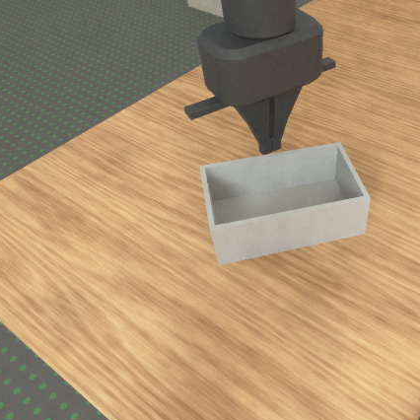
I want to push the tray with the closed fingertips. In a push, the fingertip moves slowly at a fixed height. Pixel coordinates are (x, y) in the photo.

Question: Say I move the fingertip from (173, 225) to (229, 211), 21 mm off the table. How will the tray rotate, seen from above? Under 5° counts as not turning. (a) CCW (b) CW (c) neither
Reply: c
